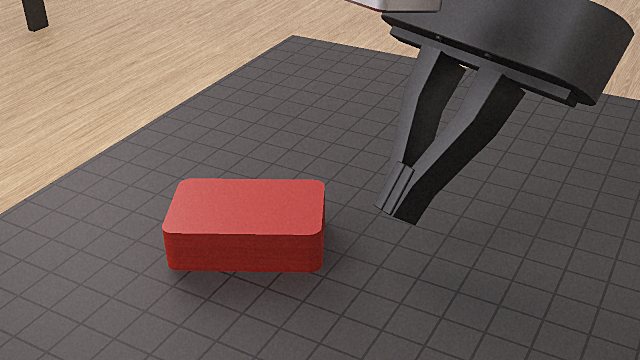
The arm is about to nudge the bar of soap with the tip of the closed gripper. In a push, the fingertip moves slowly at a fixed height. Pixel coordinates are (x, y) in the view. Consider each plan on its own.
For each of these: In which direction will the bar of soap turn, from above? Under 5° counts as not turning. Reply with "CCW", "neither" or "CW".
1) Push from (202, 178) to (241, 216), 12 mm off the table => CCW
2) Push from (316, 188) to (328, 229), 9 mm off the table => CW
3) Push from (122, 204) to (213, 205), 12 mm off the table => CW
